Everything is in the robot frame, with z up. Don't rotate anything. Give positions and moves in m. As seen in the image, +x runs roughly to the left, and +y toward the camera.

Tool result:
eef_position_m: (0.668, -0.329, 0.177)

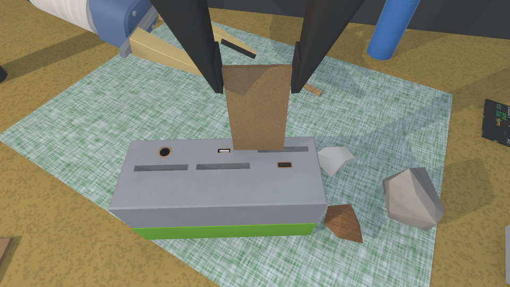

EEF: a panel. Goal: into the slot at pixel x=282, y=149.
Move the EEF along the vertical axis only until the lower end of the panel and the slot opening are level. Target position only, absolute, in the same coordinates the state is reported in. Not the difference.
(0.668, -0.329, 0.175)

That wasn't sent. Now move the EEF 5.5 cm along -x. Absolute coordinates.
(0.613, -0.329, 0.177)
